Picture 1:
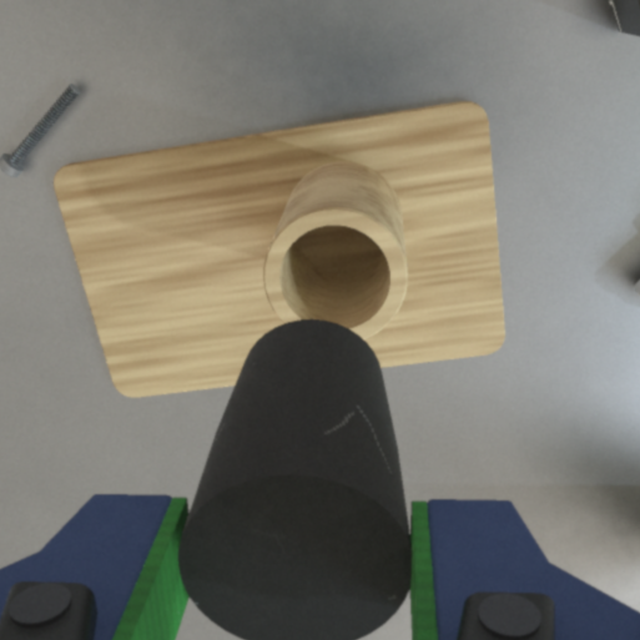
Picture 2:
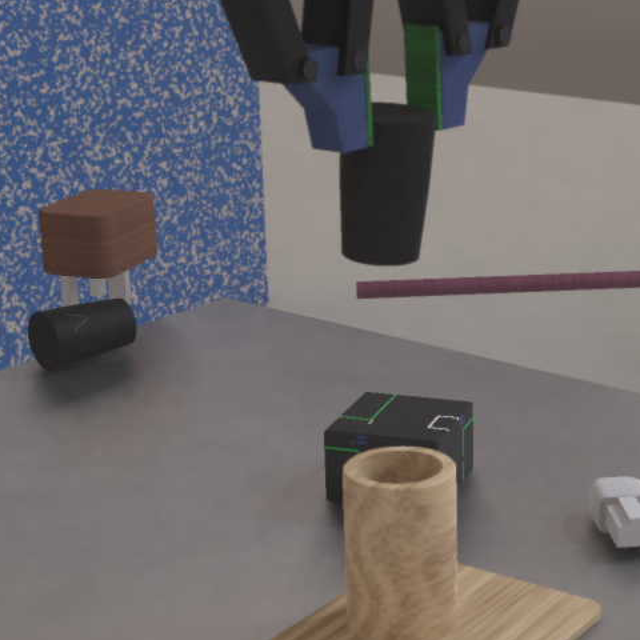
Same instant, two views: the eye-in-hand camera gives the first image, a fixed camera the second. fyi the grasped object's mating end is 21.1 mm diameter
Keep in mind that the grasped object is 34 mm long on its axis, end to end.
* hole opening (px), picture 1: [335, 279]
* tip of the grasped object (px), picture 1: [312, 382]
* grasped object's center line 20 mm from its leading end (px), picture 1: [304, 475]
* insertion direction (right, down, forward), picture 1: [0.05, -0.43, 0.90]
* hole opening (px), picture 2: [399, 466]
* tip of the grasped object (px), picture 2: [380, 254]
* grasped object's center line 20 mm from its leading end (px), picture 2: [385, 172]
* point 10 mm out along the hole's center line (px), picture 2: [398, 428]
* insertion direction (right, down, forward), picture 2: [0.00, 0.95, 0.31]
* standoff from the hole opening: 53.5 mm
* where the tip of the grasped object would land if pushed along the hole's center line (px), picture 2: [385, 462]
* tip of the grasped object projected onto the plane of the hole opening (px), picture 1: [333, 256]
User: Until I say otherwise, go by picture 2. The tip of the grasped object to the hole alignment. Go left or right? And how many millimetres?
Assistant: 3.5 mm right
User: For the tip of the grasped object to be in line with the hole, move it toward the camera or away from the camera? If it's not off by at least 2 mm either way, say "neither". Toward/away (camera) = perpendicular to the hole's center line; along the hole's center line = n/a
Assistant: toward
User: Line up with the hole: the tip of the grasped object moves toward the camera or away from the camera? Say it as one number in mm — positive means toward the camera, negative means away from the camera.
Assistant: +2.9
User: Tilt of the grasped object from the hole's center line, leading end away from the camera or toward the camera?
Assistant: away
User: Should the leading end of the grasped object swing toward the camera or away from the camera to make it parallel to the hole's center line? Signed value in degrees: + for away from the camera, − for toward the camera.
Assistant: -2
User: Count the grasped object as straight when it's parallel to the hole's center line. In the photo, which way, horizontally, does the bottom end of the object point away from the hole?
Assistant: Left
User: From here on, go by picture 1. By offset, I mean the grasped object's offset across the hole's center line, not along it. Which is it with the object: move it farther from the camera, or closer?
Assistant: Move it farther from the camera, 4.4 mm.
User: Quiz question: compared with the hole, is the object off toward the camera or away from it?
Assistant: Toward it
